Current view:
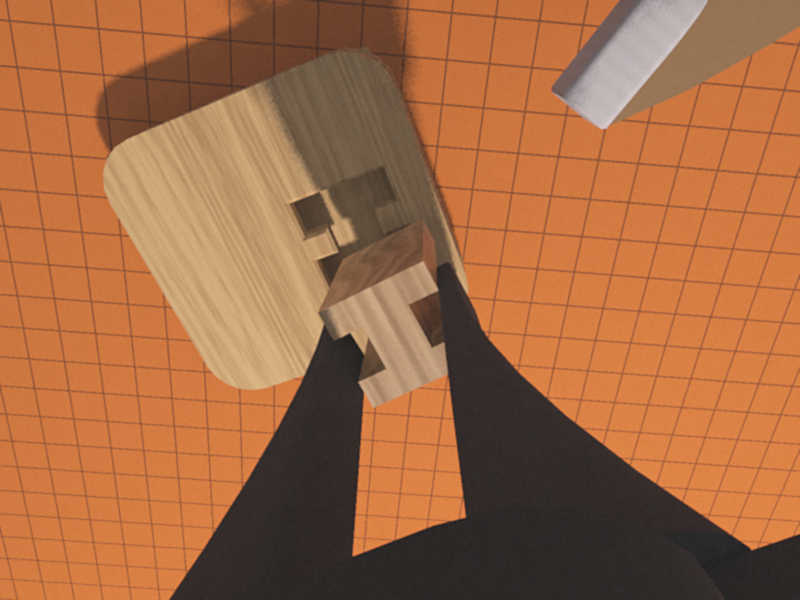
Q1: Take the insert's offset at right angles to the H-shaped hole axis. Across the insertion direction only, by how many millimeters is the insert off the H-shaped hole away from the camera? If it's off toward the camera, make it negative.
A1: +10.5 mm

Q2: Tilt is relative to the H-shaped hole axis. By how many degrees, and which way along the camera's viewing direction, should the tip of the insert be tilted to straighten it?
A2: 7° toward the camera

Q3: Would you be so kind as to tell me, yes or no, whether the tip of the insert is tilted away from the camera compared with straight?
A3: Yes

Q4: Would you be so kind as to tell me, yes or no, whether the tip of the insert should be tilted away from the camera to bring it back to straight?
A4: No

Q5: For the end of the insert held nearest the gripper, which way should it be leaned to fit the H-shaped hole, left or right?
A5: right

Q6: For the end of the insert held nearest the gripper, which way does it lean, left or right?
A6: left

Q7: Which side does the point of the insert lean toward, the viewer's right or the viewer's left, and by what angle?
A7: The viewer's right, 2°

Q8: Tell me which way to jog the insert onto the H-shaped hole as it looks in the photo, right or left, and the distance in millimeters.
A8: Left, 14.6 millimeters

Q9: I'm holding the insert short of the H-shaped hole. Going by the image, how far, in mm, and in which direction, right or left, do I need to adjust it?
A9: 14.6 mm, left

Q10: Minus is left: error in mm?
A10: 14.6 mm

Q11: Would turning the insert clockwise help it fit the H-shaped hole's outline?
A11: Yes.
